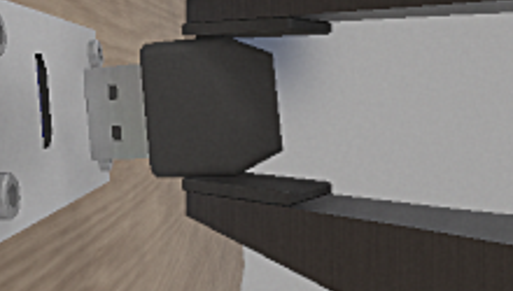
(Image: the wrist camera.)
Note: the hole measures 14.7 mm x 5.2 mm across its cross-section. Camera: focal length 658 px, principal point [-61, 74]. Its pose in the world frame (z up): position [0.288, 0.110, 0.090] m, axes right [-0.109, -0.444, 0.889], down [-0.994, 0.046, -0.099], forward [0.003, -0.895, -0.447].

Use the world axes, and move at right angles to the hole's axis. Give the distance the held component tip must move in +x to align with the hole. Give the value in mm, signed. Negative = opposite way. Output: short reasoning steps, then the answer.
Move down in the image ≈ -2.6 mm, along [-1.00, 0.07, 0.00]
Move away from the camera ≈ -3.7 mm, along [-0.07, -1.00, 0.00]
x: -2.6 × -1.0 + -3.7 × -0.07 = 2.9 mm
Answer: 2.9

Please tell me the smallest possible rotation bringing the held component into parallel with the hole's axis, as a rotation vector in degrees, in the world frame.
[0, 0, 0]

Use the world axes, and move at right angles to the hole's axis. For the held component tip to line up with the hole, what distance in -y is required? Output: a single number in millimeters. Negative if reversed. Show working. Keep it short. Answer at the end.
Move down in the image ≈ -2.6 mm, along [-1.00, 0.07, 0.00]
Move away from the camera ≈ -3.7 mm, along [-0.07, -1.00, 0.00]
y: -2.6 × 0.07 + -3.7 × -1.0 = 3.5 mm
Answer: -3.5

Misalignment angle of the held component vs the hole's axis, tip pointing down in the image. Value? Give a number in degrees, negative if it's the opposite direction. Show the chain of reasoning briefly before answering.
Tip at [90, 114]
20 mm back along its center line: [229, 104]
If it were straight, that would be at [229, 104]
The difference has a component of 0.8 px down in the image
At about 7.04 px/mm, that's 0.8 / 7.04 = 0.1 mm
Its rear end leans asin(0.1 / 20) = 0° that way
Answer: 0

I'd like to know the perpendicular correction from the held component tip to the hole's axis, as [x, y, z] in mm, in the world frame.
[2.9, 3.5, 0.0]

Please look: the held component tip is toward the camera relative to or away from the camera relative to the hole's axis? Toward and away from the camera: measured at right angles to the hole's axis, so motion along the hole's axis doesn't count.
Away

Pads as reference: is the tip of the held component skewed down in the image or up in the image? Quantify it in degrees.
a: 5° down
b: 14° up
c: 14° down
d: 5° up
a

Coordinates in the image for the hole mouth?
[44, 100]

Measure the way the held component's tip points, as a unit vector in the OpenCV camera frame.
[-0.89, 0.09, 0.45]

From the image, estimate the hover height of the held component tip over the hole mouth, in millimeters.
6.0 mm

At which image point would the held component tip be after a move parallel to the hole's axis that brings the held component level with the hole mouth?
[53, 116]

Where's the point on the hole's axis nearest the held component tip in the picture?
[82, 97]
